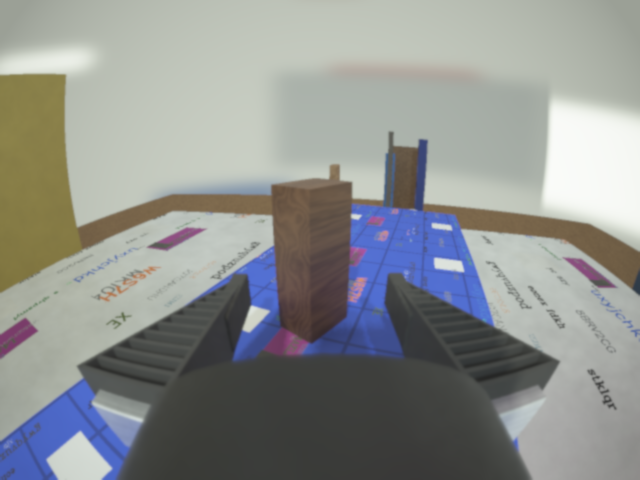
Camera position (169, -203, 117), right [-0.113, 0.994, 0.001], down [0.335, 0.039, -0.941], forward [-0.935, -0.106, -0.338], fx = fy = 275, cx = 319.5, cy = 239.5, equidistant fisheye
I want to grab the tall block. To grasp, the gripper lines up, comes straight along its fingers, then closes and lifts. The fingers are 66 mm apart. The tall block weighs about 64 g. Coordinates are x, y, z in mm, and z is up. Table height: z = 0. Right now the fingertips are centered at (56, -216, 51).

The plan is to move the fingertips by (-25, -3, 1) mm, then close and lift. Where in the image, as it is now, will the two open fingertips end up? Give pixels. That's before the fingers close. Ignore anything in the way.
(260, 265) and (376, 265)

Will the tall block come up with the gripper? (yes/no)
no
